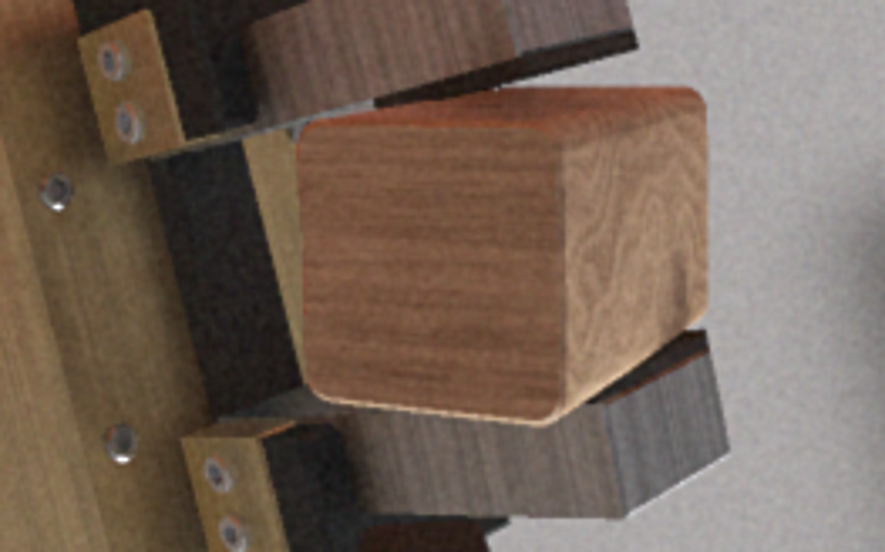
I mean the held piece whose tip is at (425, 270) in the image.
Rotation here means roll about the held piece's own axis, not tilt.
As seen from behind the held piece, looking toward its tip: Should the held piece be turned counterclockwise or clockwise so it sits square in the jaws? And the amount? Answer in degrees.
Clockwise, 13°

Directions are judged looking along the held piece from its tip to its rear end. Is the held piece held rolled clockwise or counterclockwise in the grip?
Clockwise
